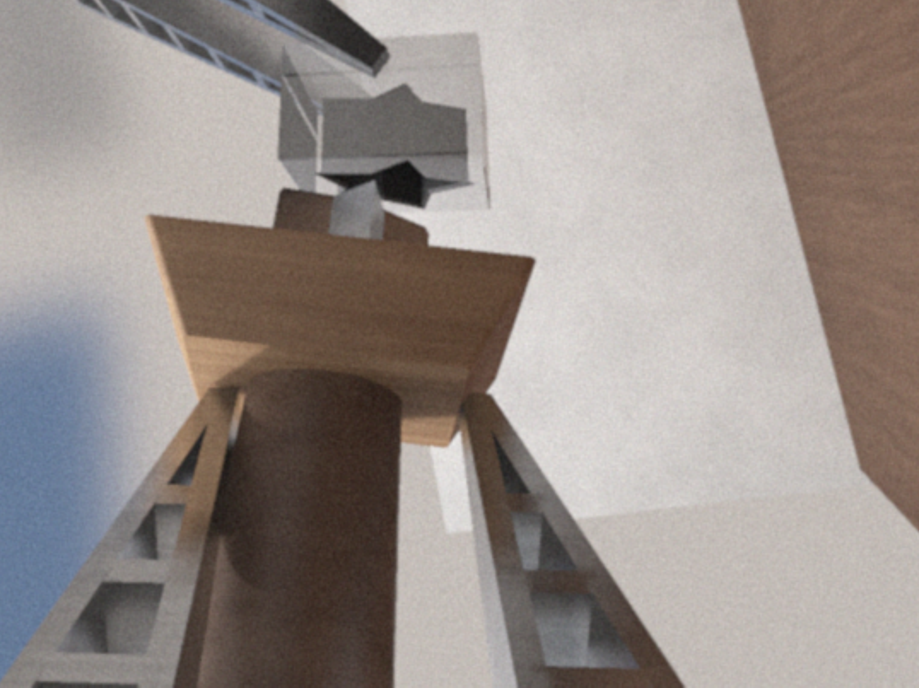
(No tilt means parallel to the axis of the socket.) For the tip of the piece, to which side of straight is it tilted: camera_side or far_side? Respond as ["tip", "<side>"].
["tip", "far_side"]

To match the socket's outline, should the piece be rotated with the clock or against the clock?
against

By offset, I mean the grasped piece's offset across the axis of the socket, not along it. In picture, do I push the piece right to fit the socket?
Yes

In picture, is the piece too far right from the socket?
No

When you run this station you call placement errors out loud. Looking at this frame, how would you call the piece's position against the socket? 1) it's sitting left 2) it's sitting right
1

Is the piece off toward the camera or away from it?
toward

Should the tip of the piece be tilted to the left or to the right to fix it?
The tip should be tilted to the left.

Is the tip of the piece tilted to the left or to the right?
The tip is tilted to the right.
